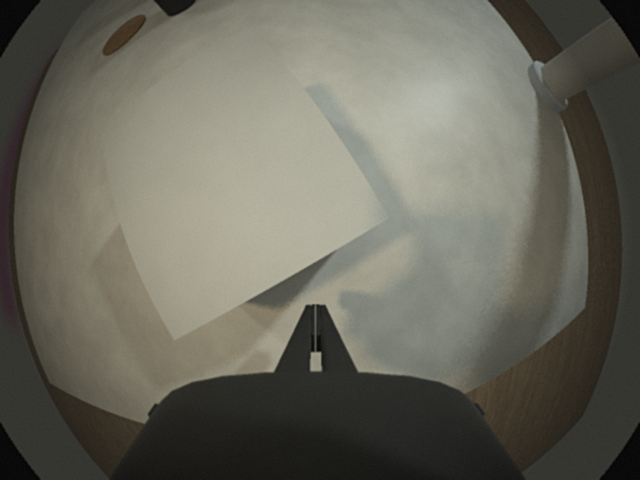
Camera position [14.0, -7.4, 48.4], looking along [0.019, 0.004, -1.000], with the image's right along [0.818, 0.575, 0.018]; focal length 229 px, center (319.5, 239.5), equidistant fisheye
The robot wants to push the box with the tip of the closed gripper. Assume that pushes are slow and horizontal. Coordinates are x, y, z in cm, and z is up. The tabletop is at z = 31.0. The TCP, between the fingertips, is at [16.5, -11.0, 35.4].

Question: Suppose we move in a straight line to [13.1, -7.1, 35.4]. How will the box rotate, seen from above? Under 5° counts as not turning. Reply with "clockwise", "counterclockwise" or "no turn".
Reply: counterclockwise
